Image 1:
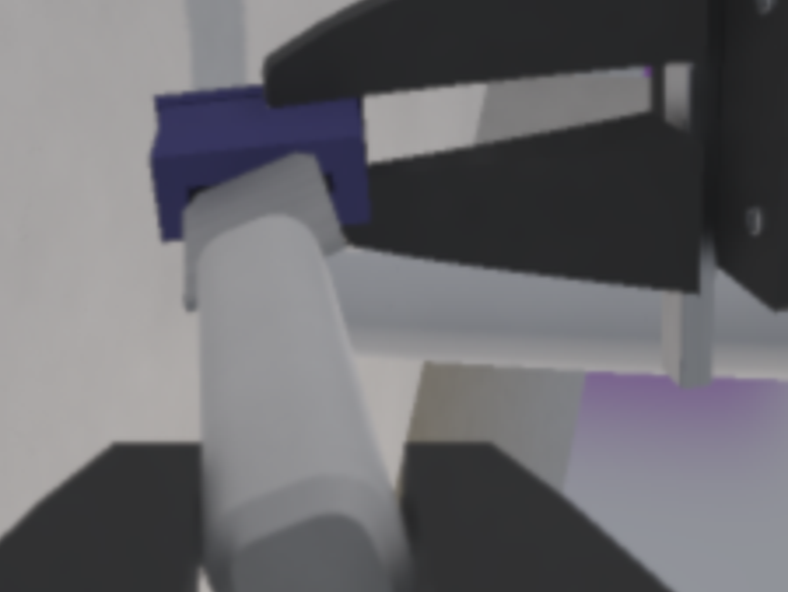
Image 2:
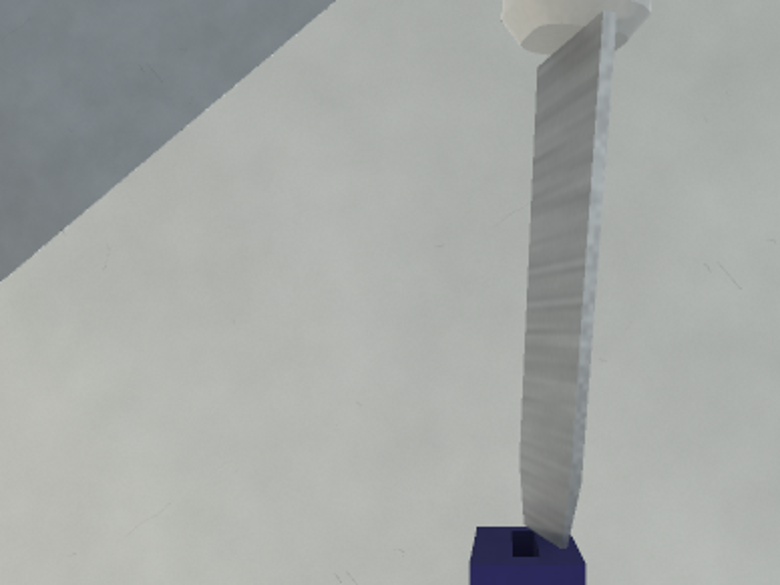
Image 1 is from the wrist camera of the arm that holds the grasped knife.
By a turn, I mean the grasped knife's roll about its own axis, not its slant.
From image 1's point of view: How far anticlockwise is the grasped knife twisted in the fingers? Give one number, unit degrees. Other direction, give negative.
+22
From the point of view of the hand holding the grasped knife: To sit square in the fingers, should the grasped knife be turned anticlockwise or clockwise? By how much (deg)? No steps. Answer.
22° clockwise
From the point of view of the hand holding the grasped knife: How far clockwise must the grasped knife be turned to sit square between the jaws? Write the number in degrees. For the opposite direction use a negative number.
+22
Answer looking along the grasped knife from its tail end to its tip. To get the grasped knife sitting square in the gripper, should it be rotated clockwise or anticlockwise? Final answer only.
Clockwise
